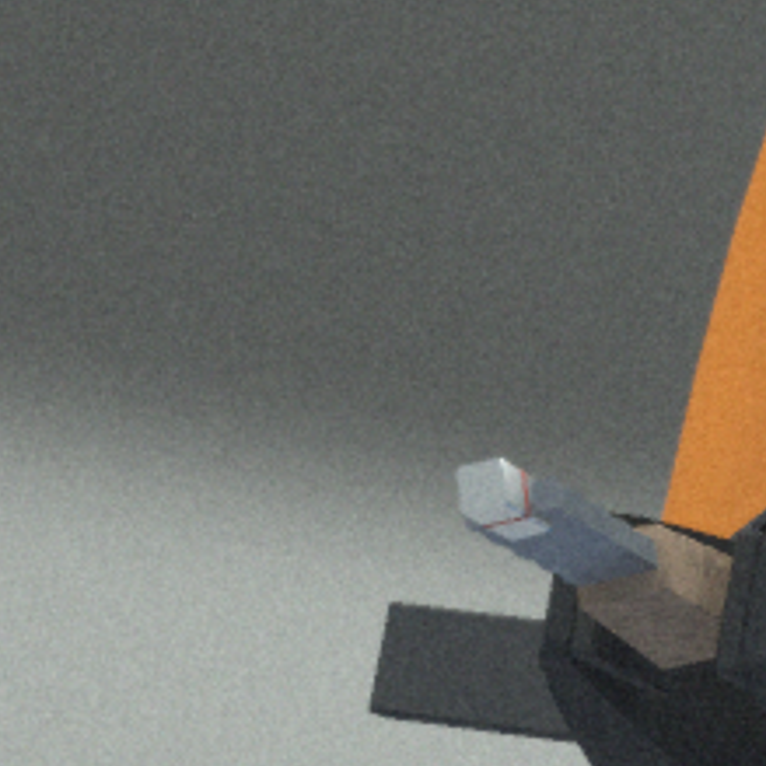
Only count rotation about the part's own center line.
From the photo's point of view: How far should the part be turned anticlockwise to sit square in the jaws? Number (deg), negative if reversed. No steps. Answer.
-19
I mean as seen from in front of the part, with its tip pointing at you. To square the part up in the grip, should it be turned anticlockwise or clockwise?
Clockwise
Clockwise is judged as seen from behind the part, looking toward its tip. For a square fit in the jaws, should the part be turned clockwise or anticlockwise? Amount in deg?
Anticlockwise, 19°
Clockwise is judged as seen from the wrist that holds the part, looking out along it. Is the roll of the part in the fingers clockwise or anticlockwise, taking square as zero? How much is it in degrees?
Clockwise, 19°
